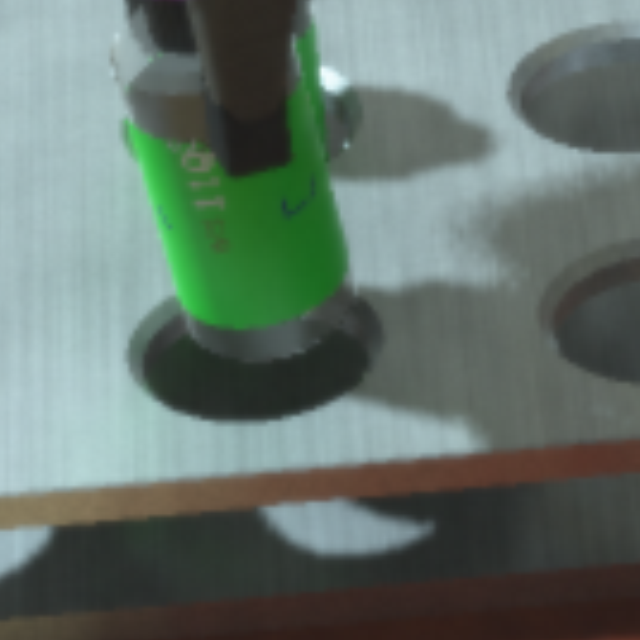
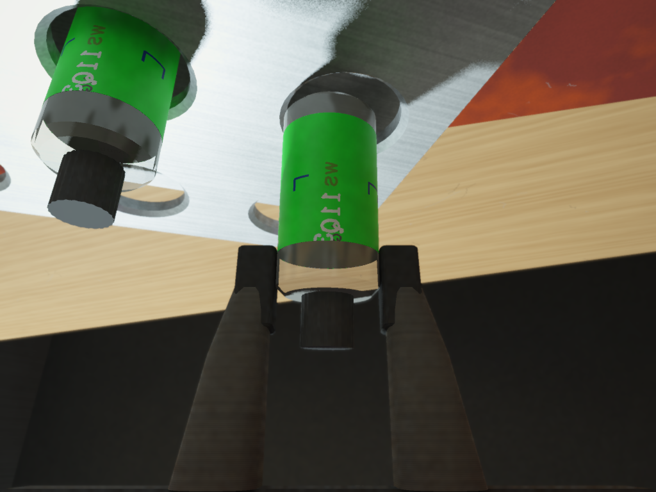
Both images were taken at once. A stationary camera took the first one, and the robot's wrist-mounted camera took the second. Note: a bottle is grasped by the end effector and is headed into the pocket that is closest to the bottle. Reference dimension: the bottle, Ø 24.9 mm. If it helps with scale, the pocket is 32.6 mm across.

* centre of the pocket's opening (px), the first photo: [255, 345]
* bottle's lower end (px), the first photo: [274, 313]
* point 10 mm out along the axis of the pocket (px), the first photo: [249, 288]
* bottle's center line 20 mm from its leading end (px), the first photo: [244, 202]
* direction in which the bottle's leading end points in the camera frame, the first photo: [0.18, 0.74, 0.64]
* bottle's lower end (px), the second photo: [330, 115]
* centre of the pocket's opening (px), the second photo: [343, 122]
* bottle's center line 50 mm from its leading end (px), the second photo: [327, 296]
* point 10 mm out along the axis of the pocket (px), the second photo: [344, 151]
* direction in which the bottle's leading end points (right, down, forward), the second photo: [0.01, -0.95, 0.30]
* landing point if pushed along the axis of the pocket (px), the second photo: [330, 111]
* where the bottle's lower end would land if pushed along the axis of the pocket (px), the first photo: [275, 322]

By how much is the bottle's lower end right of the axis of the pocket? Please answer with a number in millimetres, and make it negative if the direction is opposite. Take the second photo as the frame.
-3.8

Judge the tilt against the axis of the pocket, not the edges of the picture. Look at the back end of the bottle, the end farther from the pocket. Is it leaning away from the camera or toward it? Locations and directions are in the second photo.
Away

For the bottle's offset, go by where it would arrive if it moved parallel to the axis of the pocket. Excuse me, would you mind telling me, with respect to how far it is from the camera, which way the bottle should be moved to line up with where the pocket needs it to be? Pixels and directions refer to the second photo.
Farther from the camera

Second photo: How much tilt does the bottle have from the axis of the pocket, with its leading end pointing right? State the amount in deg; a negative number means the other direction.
1

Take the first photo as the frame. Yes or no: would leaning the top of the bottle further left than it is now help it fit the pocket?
no
